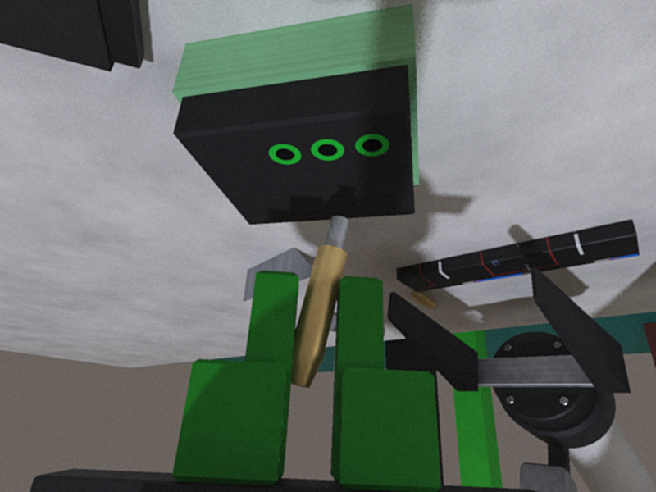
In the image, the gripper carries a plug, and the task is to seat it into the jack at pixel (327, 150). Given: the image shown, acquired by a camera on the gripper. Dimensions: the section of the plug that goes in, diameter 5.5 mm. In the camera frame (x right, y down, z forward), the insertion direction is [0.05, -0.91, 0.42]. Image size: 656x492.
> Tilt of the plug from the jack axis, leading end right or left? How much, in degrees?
right, 11 degrees
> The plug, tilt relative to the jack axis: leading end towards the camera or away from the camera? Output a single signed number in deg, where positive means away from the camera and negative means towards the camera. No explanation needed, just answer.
0
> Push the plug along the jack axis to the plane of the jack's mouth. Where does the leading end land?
(342, 172)
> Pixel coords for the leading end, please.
(341, 218)
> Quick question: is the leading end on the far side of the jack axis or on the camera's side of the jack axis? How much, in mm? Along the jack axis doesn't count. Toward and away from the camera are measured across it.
far side, 10.4 mm
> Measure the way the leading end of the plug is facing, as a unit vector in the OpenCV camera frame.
[0.23, -0.89, 0.40]
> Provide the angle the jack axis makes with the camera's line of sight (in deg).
52 degrees
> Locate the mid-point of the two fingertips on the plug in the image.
(319, 278)
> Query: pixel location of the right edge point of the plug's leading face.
(347, 219)
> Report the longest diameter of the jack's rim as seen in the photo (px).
20 px
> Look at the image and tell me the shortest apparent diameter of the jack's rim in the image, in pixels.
13 px
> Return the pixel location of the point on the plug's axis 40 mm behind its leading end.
(306, 354)
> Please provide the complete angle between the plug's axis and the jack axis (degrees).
11 degrees
